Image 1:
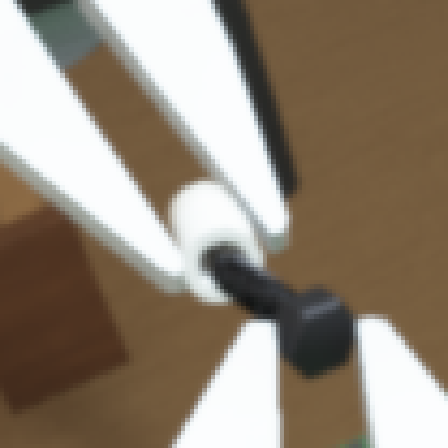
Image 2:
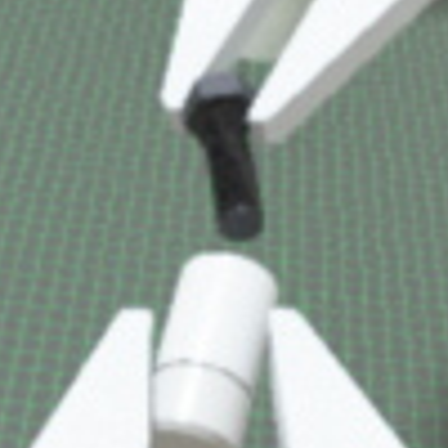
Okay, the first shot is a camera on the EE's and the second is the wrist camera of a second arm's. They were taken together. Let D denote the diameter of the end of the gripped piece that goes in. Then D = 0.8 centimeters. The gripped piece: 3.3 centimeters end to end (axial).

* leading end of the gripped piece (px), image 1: (229, 272)
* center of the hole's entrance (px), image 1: (223, 265)
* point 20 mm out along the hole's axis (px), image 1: (239, 305)
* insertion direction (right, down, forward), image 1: [-0.17, -0.39, 0.91]
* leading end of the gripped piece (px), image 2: (241, 227)
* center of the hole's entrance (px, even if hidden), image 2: (229, 285)
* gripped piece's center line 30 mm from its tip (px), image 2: (220, 107)
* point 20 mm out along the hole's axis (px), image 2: (254, 190)
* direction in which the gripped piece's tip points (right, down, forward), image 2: [0.06, 0.74, -0.67]
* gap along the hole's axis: 9.9 mm
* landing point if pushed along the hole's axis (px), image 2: (228, 276)
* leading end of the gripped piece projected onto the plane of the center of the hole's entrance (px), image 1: (221, 253)
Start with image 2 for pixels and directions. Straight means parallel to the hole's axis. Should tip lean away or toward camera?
away
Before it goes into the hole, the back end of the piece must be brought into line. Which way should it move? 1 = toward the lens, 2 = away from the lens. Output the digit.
1
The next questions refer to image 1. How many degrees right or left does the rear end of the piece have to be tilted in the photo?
18° left.
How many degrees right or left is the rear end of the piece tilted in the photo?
18° right.
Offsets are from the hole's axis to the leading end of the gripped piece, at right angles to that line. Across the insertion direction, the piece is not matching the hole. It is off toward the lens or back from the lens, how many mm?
Toward the lens, 2.2 mm.
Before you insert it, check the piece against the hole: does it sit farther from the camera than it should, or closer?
Closer
